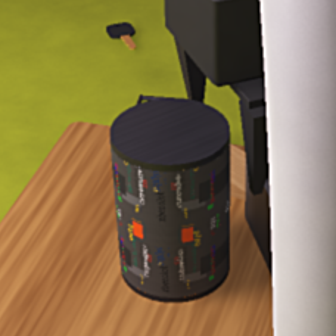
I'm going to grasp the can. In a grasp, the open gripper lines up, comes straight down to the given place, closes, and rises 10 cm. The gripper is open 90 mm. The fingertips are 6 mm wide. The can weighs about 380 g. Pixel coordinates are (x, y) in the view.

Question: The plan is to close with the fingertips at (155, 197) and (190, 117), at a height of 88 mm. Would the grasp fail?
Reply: No.
